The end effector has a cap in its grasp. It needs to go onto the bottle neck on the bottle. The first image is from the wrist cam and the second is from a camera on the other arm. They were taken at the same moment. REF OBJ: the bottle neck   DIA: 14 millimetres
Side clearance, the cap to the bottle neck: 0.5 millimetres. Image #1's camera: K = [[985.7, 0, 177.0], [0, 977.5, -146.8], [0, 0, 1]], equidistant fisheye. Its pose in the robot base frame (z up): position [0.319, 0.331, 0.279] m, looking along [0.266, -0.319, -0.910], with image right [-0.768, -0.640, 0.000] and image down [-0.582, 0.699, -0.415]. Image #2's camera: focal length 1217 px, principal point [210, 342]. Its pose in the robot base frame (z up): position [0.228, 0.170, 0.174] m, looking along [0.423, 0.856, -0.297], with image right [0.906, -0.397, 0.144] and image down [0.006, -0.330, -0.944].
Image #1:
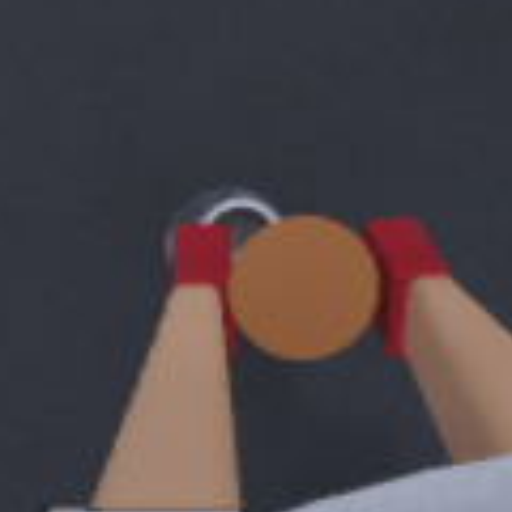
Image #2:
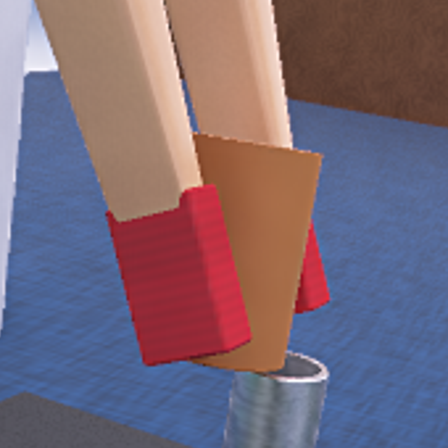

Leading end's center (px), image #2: [218, 355]
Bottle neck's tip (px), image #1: [240, 240]

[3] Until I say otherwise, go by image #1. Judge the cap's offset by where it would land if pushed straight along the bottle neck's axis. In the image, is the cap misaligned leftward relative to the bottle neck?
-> No

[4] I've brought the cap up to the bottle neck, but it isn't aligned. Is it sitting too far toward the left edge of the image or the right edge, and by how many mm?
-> The right edge, 10 mm
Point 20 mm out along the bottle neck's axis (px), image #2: [305, 233]

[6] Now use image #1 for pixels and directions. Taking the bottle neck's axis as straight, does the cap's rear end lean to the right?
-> No

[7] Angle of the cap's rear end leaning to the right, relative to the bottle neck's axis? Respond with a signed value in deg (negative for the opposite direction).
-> -7
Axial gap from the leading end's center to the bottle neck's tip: 2 mm

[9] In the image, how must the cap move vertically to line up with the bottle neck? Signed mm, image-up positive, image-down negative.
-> +6 mm

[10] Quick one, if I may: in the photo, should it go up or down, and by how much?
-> Up, 6 mm
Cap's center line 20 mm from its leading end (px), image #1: [303, 284]
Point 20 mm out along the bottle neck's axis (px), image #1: [249, 236]
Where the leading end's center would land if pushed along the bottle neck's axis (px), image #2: [216, 367]
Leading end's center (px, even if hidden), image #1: [303, 278]
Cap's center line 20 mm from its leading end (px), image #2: [242, 218]

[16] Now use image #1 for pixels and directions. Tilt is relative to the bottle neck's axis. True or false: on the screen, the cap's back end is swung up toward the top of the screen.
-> False
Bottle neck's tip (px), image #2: [282, 363]
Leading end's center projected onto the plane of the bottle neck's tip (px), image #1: [301, 278]
